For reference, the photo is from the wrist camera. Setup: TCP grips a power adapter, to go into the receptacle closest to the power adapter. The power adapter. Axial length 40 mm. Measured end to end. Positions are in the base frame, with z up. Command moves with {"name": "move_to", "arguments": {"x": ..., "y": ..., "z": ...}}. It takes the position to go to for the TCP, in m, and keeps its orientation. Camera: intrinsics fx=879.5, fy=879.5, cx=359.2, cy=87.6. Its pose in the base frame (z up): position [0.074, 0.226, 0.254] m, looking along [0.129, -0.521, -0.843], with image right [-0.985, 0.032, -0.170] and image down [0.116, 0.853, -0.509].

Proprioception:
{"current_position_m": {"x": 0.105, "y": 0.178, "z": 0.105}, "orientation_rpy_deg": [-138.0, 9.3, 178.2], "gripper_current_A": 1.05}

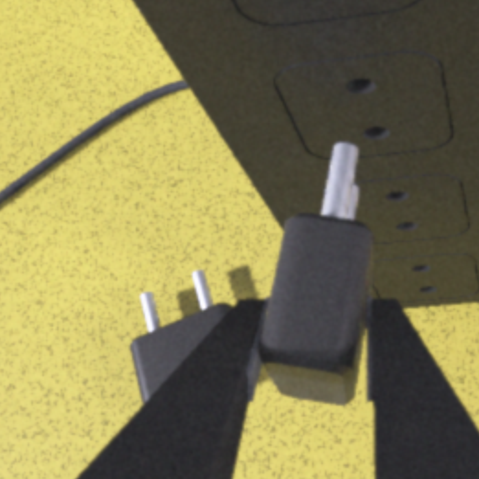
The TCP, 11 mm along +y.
{"name": "move_to", "arguments": {"x": 0.105, "y": 0.189, "z": 0.105}}
